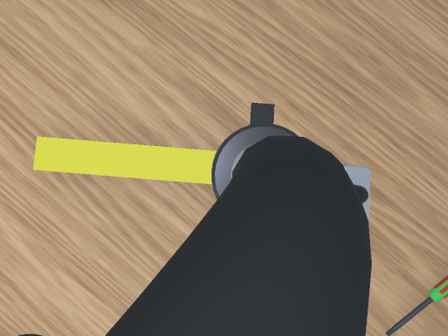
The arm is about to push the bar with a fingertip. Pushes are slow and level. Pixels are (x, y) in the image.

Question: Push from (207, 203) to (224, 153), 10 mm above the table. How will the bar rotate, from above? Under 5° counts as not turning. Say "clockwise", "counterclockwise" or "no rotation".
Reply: counterclockwise
